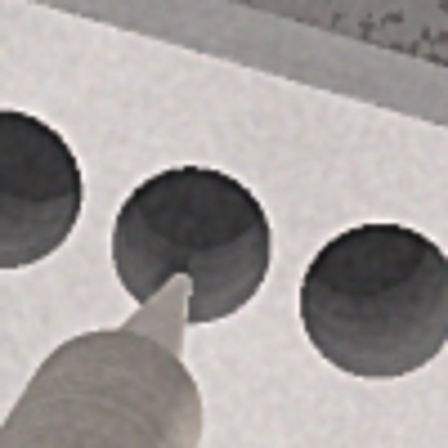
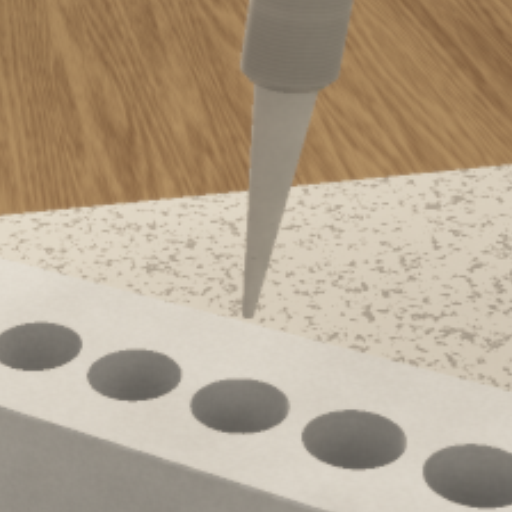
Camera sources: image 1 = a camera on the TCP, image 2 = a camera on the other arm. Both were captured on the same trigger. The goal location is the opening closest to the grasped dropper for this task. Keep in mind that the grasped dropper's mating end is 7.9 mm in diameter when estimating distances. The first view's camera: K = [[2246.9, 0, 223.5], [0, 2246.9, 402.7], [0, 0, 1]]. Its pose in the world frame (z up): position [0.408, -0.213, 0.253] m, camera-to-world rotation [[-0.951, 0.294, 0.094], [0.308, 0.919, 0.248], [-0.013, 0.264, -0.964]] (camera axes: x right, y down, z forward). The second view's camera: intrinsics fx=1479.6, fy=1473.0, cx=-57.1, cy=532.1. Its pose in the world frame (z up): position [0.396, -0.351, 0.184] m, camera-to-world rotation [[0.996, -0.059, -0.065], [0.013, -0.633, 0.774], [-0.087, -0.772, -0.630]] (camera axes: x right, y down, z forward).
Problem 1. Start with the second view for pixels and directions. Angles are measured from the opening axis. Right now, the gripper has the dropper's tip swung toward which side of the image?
Left

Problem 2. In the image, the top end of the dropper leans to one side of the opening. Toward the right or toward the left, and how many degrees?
Toward the right, 6°

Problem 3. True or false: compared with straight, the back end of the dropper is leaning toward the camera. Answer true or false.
false

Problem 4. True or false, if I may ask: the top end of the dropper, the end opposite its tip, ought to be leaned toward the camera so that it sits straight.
True
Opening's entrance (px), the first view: (191, 246)
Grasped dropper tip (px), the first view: (180, 282)
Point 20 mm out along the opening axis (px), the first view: (184, 297)
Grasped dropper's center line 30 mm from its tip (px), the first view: (123, 397)
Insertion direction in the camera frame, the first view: [0.01, -0.26, 0.96]
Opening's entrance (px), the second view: (239, 405)
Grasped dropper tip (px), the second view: (247, 316)
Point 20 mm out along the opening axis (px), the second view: (245, 281)
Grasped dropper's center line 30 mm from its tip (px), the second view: (283, 101)
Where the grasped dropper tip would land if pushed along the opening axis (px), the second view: (243, 405)
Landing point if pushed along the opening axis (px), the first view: (186, 246)

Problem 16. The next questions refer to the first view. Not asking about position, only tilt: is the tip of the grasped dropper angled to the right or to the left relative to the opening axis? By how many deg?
Right, 6 degrees

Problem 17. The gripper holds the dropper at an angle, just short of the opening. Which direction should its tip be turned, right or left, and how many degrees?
Left, 6 degrees

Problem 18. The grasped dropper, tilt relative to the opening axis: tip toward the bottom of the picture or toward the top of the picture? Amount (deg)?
Up, 3 degrees

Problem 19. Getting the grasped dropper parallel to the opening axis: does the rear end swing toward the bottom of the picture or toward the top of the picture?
Up
